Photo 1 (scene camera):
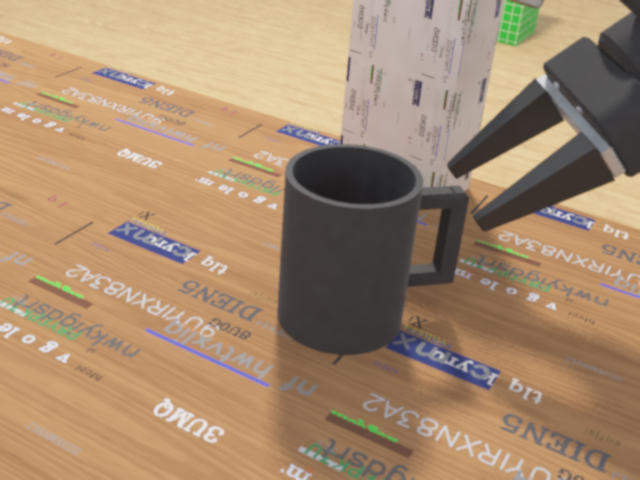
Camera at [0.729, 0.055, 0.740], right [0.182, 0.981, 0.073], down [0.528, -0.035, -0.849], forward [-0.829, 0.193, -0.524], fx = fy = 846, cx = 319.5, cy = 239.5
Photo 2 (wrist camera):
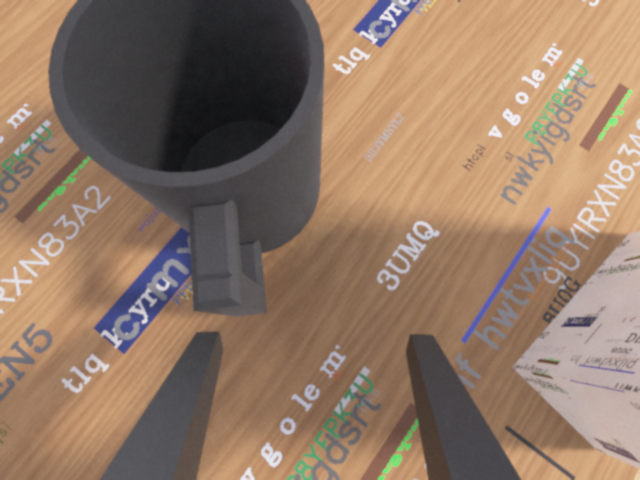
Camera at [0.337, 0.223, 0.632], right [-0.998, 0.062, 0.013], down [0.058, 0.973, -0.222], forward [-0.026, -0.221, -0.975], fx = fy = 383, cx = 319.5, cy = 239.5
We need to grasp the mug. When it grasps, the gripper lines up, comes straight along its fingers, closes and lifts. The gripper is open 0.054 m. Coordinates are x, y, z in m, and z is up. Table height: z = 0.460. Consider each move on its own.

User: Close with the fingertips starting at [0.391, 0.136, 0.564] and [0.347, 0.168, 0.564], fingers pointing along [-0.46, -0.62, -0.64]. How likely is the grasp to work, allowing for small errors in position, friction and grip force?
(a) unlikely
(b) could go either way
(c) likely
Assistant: a

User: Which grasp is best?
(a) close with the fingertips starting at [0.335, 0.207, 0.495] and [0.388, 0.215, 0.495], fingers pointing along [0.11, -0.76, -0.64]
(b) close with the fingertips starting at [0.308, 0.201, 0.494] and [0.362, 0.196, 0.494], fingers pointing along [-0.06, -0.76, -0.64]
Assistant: (a)

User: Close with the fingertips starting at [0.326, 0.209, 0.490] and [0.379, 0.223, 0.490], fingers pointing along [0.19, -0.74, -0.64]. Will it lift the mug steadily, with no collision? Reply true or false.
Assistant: false

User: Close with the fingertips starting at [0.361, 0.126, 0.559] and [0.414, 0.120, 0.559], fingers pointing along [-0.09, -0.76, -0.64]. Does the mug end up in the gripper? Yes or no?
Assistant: No

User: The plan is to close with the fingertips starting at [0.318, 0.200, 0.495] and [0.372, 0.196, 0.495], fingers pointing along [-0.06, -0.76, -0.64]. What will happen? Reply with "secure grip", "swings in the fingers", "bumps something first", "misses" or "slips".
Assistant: secure grip

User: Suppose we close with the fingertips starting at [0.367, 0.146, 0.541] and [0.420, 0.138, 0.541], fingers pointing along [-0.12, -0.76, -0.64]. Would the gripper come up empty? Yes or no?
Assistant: No

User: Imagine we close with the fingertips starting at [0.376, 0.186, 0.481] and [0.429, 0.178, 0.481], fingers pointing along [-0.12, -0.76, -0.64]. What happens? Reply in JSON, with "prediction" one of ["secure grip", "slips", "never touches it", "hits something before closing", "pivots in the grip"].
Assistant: {"prediction": "hits something before closing"}

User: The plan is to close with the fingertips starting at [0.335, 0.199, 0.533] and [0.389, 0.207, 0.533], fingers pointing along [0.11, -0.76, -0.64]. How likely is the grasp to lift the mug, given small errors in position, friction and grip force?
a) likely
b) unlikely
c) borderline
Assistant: a
